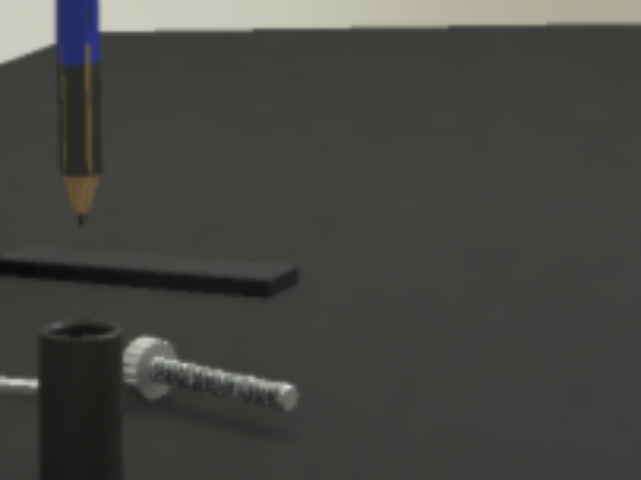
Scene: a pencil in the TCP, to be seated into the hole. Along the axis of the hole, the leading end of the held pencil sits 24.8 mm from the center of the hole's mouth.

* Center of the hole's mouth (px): (80, 329)
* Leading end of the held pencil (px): (81, 225)
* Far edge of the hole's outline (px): (80, 322)
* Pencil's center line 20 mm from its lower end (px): (79, 123)
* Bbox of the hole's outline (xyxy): [48, 321, 111, 336]
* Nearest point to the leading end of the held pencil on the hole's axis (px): (78, 209)
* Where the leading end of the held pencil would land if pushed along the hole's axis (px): (83, 348)
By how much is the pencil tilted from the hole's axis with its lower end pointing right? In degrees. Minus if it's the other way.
+1
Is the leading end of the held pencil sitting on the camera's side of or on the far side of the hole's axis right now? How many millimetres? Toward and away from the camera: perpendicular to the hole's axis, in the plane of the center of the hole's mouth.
Can't tell exactly from this view: probably between 24.0 mm to the camera's side and 12.0 mm to the camera's side. A closer look or another angle would help.
